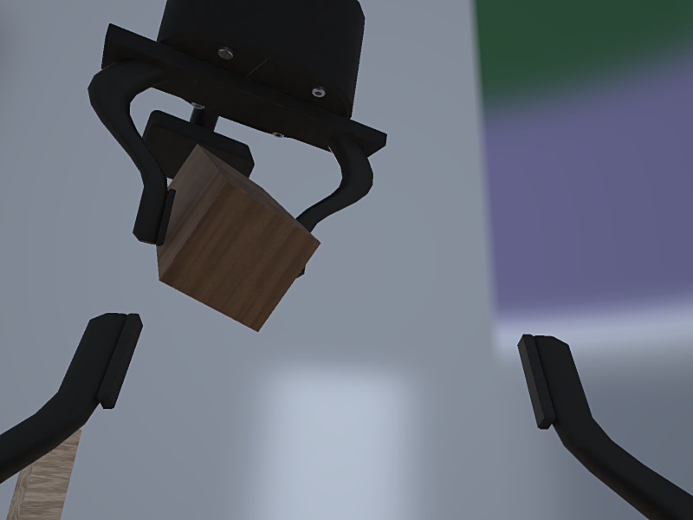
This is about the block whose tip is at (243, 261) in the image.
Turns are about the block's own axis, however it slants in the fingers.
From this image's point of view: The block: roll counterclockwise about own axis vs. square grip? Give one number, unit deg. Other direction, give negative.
-16.8

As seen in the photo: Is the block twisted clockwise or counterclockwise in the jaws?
Clockwise

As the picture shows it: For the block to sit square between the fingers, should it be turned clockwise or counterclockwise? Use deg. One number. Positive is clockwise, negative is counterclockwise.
-16.8
